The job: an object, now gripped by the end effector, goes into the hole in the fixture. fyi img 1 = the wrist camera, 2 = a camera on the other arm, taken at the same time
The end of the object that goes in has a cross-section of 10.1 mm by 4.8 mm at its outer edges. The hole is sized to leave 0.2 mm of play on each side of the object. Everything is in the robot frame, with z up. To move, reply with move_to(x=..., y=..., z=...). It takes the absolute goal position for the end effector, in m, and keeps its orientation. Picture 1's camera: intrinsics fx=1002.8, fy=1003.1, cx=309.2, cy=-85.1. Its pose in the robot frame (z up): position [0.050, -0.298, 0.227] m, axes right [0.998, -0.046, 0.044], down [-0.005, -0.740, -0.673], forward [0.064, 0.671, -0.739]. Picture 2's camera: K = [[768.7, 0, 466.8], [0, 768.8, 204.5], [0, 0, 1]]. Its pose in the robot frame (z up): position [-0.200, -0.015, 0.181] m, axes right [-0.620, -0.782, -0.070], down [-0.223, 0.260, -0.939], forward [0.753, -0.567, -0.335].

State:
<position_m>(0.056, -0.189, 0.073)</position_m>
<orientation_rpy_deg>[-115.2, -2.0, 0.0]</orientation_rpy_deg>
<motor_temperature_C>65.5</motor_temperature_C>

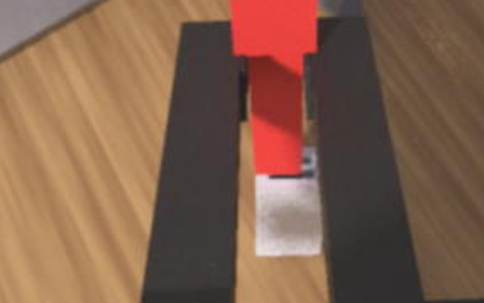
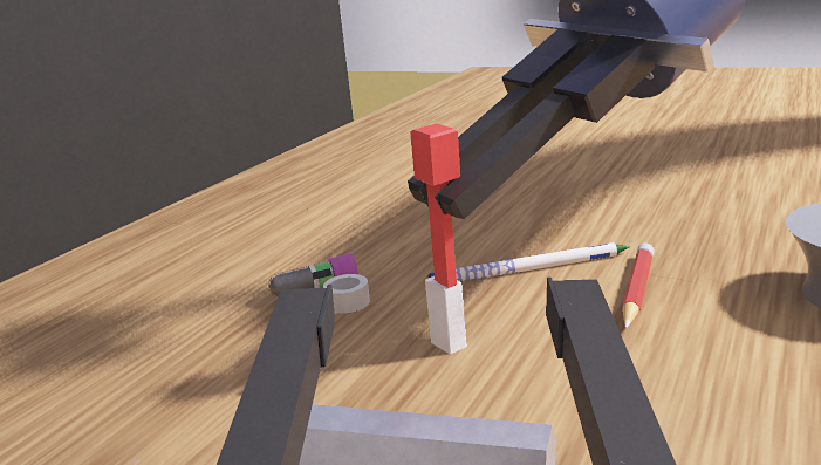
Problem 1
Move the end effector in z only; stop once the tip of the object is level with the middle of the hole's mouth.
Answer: move_to(x=0.056, y=-0.189, z=0.073)
